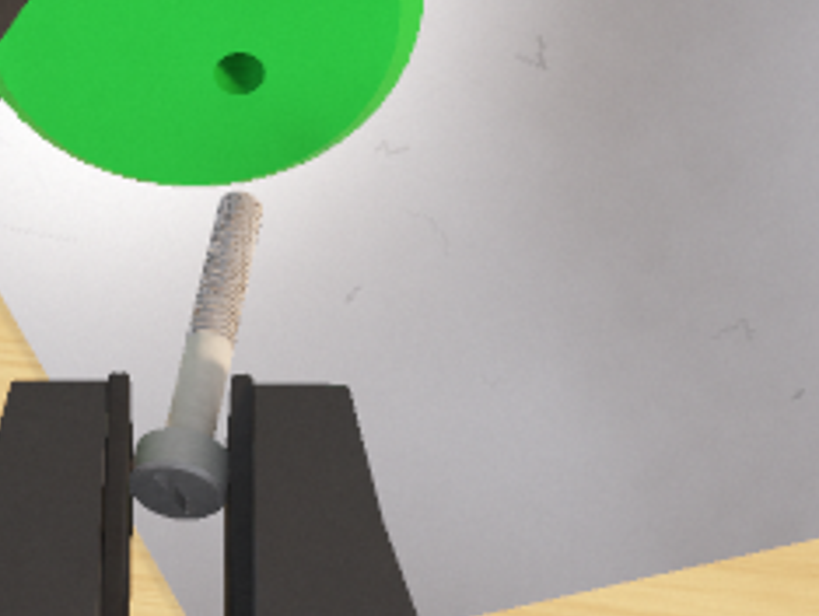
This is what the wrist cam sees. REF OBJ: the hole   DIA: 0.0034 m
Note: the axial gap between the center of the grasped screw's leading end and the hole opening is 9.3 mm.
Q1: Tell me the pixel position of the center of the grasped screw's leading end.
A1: (241,206)

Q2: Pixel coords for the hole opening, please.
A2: (239,73)

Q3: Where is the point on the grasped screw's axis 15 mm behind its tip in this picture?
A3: (200,387)

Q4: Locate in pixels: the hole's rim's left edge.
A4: (213,74)

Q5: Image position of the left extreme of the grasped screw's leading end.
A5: (218,203)

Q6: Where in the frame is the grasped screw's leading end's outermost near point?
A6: (240,189)

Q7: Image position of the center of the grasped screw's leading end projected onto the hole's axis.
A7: (241,166)

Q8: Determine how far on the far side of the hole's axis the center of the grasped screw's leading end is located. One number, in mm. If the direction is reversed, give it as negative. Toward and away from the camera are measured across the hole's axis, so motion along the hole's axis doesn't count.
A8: 3.3

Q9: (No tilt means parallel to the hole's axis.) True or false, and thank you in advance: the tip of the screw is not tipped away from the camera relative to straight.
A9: True

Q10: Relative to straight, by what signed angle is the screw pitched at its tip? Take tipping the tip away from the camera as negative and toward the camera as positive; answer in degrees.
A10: +3.1°
